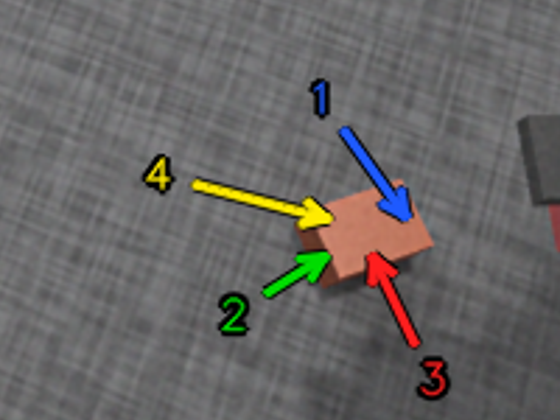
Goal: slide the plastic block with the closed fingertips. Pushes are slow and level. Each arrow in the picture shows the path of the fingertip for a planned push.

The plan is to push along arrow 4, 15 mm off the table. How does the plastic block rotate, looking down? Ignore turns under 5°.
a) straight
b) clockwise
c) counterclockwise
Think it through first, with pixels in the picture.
The push goes from [196, 184] to [326, 218].
In the picture, it goes mostly right.
The center of mass is at [361, 234]. Projected to the push's height, it's at [366, 230].
The push's line passes through the center of mass.
Pushing right, through the center of mass, slides it with almost no turn.
Answer: a
